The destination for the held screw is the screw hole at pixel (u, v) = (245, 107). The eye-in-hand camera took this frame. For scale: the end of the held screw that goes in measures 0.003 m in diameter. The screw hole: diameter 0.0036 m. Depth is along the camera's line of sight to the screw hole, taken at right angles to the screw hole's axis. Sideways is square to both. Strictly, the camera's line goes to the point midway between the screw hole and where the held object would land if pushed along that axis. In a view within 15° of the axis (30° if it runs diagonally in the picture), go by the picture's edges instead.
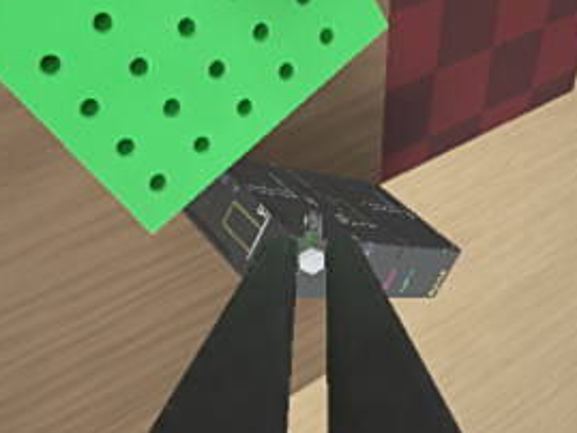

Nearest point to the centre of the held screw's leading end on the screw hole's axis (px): x=310, y=154
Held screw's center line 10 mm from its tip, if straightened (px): x=341, y=242
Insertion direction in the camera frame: [-0.53, -0.38, 0.76]
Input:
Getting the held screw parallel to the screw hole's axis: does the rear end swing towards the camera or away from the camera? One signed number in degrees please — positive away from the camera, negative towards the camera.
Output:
+28.3
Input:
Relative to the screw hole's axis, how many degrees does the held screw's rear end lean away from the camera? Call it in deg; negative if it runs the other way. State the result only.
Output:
-28.3
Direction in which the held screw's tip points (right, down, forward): [0.00, -0.32, 0.95]
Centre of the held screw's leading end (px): x=312, y=217
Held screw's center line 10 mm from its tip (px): x=312, y=240
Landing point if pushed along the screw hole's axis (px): x=250, y=164
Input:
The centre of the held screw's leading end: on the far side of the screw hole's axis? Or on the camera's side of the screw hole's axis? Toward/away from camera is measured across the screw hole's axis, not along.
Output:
Far side
